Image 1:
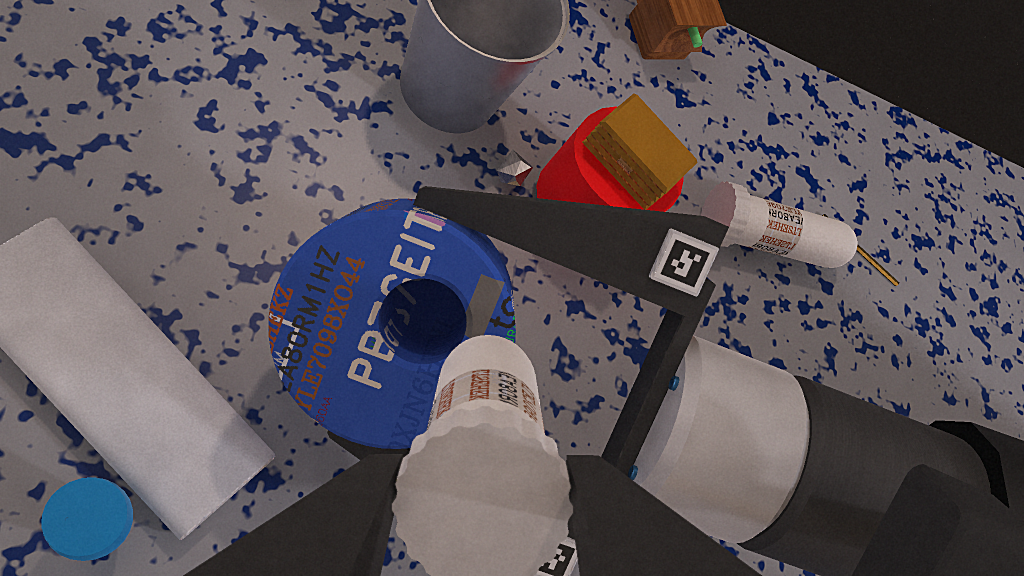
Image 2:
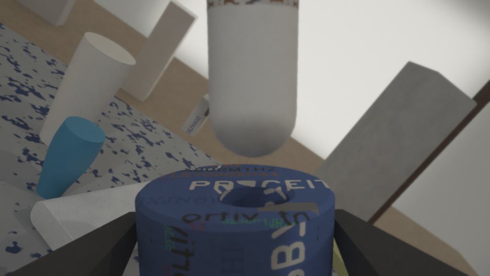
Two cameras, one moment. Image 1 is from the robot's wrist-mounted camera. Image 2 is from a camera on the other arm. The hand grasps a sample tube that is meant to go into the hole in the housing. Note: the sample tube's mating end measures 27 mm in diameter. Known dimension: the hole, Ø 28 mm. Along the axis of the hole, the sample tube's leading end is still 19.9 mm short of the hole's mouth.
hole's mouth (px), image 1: (422, 323)
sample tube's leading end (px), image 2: (253, 155)
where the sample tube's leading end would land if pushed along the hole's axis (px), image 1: (489, 351)
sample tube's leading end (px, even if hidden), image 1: (488, 369)
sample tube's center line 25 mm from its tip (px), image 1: (487, 397)
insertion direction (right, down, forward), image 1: [-0.02, -0.20, 0.98]
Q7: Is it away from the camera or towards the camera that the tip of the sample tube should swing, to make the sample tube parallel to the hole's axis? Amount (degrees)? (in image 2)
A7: 0 degrees
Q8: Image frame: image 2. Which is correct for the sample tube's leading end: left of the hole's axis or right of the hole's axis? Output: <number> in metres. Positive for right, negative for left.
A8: -0.0001
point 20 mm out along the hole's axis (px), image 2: (253, 141)
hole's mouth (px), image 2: (253, 192)
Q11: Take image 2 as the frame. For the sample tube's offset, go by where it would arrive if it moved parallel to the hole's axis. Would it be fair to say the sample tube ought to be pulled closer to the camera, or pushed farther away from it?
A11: pushed
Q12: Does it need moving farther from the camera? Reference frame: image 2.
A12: Yes.
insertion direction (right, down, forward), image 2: [0.01, 0.98, 0.19]
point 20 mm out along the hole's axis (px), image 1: (415, 339)
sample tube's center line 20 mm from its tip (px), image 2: (252, 92)
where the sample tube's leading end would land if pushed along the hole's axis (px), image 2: (253, 215)
